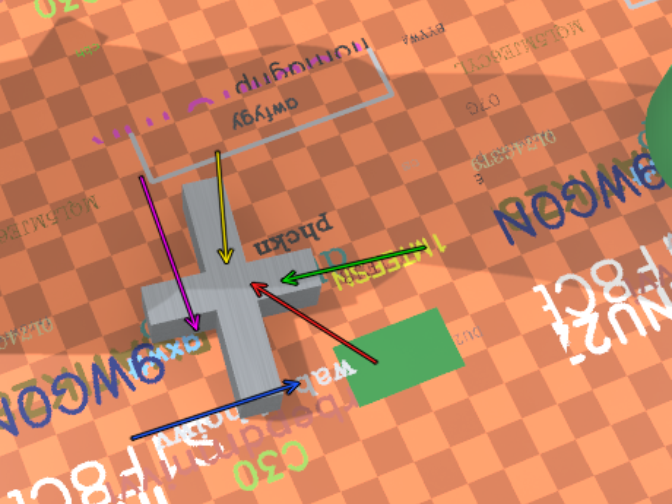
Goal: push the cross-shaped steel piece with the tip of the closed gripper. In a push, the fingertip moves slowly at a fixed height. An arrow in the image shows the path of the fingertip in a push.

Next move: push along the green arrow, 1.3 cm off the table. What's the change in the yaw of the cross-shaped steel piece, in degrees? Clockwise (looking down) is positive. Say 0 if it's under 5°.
0

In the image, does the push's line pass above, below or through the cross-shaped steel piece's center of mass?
Through it

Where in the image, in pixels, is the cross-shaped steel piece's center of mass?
(230, 296)

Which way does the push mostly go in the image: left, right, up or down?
left

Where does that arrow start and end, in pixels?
From (424, 247) to (283, 280)
